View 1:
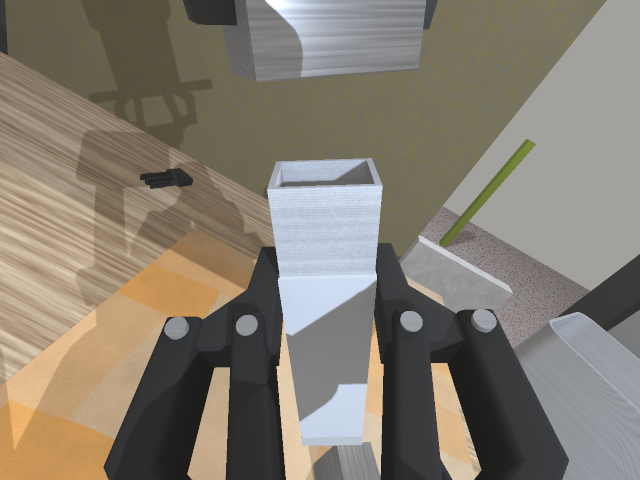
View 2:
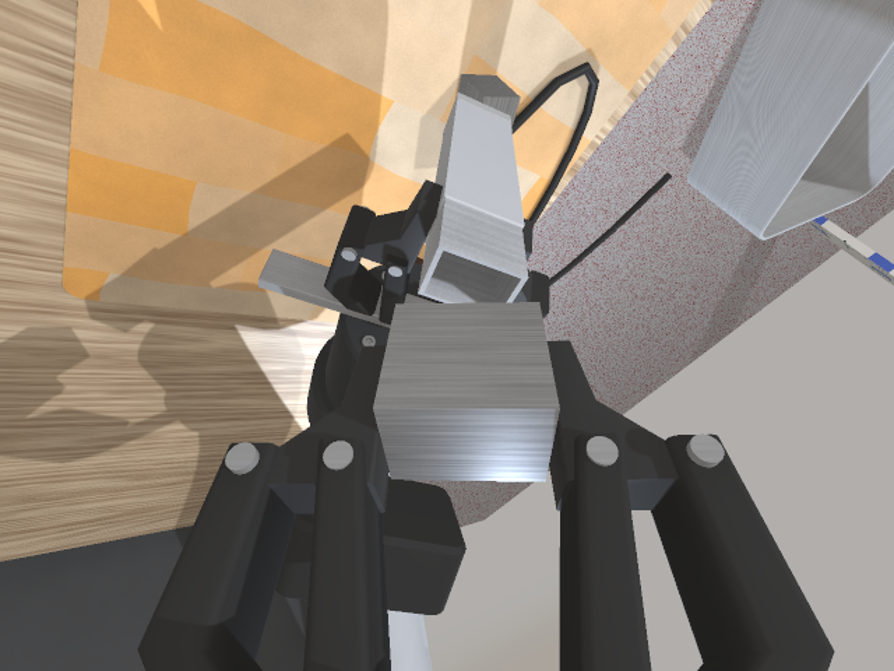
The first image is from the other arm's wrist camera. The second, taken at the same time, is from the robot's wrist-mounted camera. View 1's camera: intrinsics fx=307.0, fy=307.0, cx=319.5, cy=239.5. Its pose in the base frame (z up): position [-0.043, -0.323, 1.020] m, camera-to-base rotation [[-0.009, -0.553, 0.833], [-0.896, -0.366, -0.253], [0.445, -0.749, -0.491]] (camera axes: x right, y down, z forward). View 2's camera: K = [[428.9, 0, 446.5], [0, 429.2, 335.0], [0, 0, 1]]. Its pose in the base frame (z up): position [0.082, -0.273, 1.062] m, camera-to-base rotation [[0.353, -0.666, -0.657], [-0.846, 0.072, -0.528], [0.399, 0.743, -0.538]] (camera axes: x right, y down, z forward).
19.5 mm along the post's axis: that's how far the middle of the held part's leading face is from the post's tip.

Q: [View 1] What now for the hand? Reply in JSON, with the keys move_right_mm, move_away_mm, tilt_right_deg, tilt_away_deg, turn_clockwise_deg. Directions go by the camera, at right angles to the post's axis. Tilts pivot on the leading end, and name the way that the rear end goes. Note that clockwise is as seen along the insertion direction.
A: {"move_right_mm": 0.5, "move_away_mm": 0.0, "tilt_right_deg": 0, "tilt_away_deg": -3, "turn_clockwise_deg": 24}

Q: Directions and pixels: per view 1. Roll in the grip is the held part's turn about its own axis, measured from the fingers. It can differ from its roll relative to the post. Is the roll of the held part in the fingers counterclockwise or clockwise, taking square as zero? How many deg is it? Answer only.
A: 0°

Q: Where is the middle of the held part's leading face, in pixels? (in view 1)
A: (318, 73)

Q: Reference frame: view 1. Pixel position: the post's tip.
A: (324, 172)

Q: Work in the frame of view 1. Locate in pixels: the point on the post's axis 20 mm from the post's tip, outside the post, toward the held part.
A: (321, 69)

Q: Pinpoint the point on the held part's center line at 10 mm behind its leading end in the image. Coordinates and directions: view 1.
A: (315, 5)

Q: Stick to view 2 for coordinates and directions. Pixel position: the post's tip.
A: (471, 286)

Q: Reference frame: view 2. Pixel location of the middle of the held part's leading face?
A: (467, 341)

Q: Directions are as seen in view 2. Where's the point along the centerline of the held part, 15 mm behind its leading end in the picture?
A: (467, 394)

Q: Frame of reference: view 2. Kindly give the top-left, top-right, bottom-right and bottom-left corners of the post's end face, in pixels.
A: (439, 245), (528, 277), (499, 321), (417, 293)

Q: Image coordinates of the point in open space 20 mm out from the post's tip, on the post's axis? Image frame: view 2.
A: (470, 343)

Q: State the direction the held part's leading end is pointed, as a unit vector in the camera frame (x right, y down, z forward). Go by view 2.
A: [0.04, -0.67, 0.75]

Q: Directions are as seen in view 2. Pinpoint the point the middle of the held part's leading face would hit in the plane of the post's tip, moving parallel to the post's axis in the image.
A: (469, 285)

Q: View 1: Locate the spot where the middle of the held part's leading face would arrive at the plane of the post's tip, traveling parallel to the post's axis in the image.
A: (321, 172)

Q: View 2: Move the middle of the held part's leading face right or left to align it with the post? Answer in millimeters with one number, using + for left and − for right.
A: -1

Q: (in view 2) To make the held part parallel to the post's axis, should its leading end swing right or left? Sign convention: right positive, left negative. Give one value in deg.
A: +1
